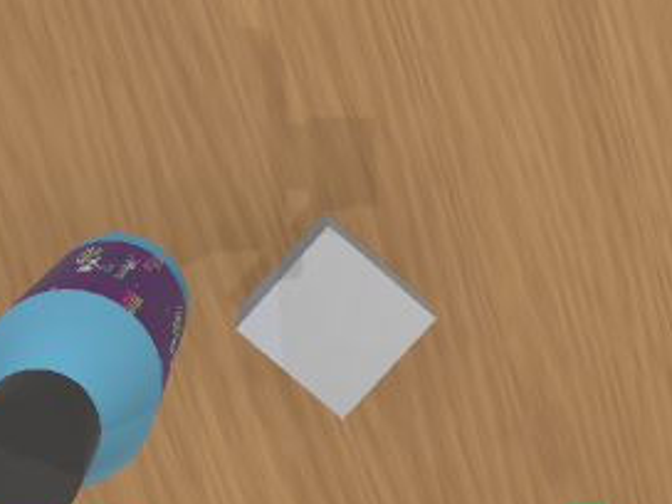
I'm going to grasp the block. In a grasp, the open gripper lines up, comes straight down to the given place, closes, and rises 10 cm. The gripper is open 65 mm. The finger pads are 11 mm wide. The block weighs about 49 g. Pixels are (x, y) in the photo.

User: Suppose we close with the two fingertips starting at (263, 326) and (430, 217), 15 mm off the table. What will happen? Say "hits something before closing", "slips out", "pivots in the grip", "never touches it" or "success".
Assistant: hits something before closing
